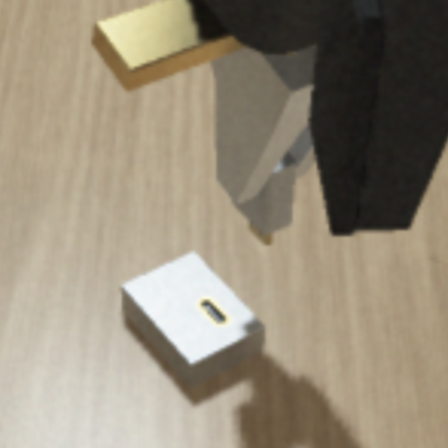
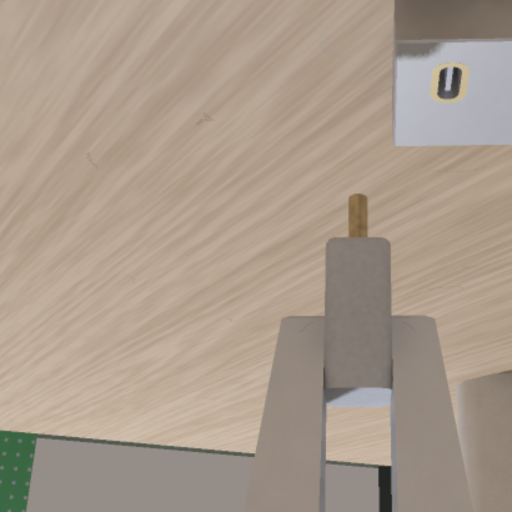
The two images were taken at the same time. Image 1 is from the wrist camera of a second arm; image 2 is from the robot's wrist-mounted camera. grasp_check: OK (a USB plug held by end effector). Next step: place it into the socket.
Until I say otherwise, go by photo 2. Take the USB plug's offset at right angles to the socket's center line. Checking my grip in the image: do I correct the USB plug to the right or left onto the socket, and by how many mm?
Right, 13.0 mm
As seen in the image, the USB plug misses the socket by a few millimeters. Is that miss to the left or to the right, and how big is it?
To the left, 13.0 mm
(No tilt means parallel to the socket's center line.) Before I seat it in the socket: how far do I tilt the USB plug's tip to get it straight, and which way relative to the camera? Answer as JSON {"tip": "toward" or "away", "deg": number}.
{"tip": "away", "deg": 2}
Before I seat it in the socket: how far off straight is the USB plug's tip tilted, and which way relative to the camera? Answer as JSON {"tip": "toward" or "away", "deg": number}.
{"tip": "toward", "deg": 2}
